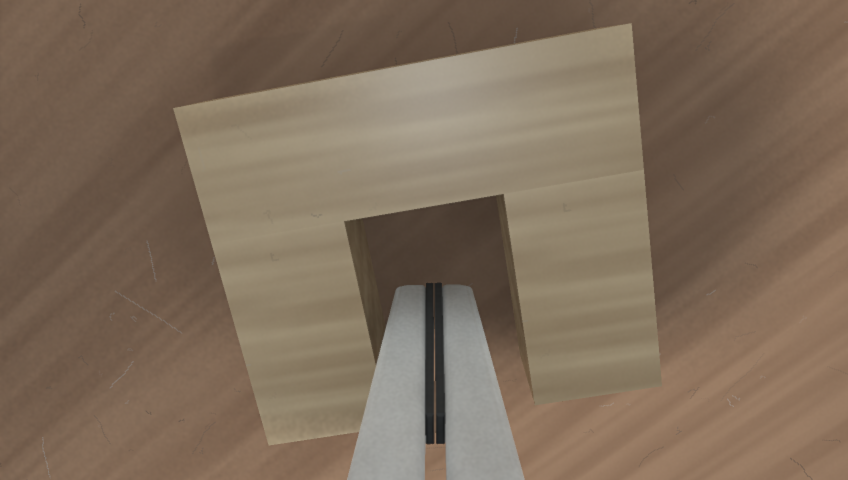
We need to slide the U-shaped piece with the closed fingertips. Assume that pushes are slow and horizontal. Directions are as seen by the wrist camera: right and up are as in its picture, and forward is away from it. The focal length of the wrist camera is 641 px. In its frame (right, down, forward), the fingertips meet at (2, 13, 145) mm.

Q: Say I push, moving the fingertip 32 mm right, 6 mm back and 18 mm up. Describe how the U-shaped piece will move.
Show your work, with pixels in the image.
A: The push goes from (434, 296) to (580, 216).
In the image, it goes mostly right.
The center of mass is at (428, 220). Projected to the push's height, it's at (428, 215).
The push's line passes below the center of mass.
Pushing right, below the center of mass, turns it counterclockwise.
Answer: It slides, and turns counterclockwise by about 20° (seen from above).

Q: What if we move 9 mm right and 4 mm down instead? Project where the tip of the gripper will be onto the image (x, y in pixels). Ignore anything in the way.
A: (471, 313)
